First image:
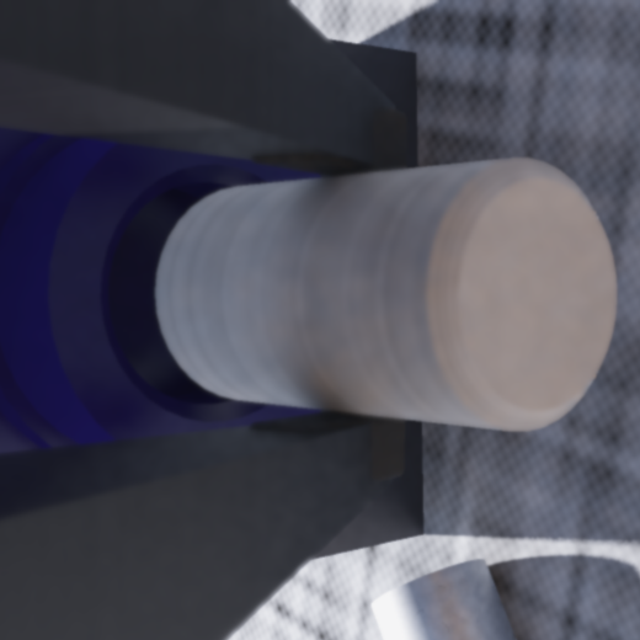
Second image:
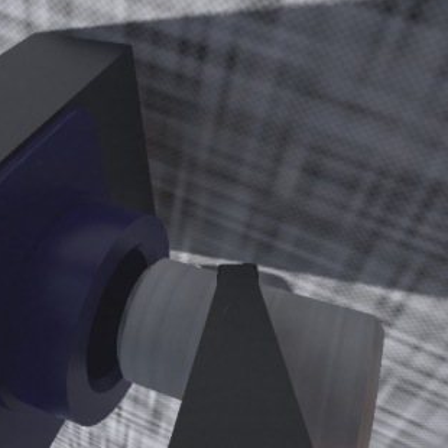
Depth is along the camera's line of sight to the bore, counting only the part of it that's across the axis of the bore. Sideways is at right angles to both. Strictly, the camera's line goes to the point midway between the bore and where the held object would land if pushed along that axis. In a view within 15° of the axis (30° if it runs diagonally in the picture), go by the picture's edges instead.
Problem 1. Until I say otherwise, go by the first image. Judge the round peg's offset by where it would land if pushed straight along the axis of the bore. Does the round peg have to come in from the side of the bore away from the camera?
Yes

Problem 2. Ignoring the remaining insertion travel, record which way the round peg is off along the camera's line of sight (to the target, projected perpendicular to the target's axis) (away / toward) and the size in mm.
Away, 1.0 mm

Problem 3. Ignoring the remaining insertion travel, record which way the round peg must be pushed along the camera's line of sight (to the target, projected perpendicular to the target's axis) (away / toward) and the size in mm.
Toward, 1.0 mm
